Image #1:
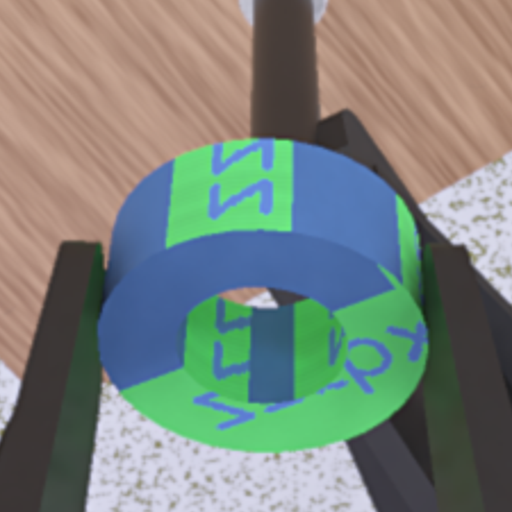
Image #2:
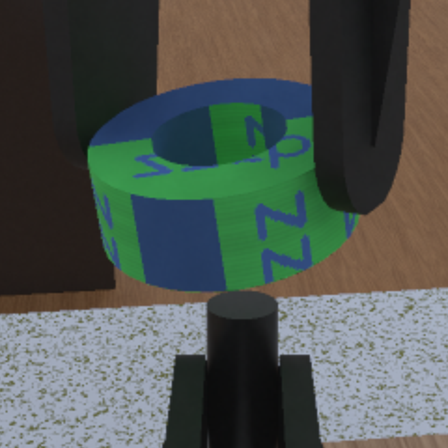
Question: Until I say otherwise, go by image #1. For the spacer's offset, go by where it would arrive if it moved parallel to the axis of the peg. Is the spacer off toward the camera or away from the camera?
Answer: toward the camera
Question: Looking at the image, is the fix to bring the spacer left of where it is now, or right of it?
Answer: The fix is to bring it right.
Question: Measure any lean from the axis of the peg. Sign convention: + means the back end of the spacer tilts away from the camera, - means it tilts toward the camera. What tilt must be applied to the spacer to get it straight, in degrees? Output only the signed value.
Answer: -12.7
